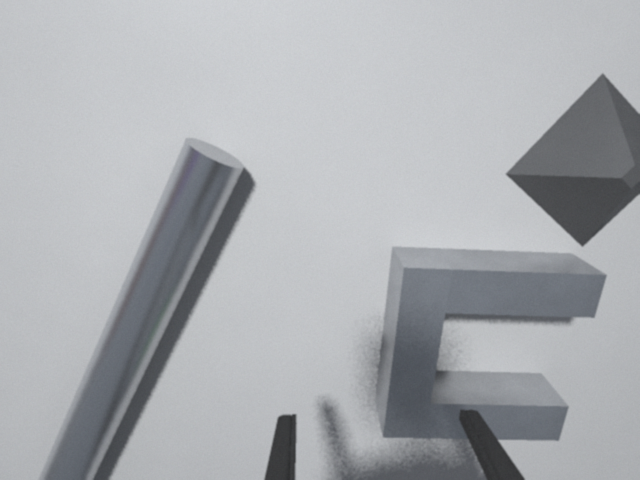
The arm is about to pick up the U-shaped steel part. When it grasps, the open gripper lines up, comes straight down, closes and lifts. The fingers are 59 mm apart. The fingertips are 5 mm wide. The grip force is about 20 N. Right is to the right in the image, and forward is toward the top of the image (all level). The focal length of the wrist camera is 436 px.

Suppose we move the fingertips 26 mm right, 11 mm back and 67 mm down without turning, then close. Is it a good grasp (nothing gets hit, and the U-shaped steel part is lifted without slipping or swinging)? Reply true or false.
true

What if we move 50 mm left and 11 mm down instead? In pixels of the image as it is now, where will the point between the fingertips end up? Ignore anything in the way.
(244, 399)

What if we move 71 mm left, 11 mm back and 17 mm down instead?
(194, 411)

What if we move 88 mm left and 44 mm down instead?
(168, 351)
